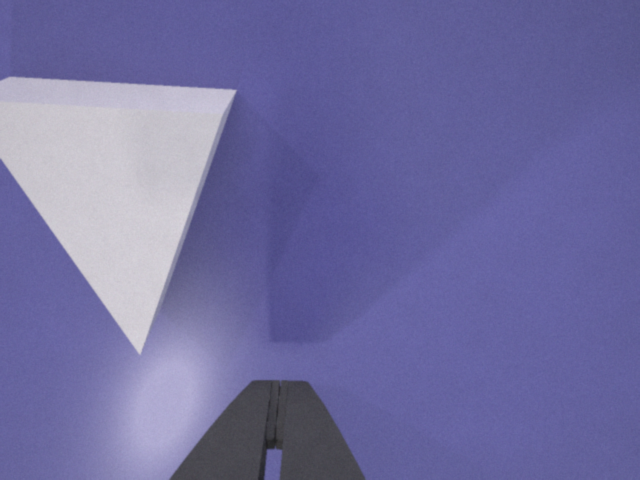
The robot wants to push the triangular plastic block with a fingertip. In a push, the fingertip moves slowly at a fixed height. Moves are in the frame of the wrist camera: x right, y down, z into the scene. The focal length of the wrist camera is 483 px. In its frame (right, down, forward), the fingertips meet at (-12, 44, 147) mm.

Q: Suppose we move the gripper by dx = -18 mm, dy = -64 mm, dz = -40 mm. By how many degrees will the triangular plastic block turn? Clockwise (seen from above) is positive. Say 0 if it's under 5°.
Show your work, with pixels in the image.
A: The push goes from (280, 385) to (186, 152).
In the image, it goes mostly up.
The center of mass is at (125, 190).
The push's line passes right of the center of mass.
Pushing up, right of the center of mass, turns it counterclockwise.
Answer: -17
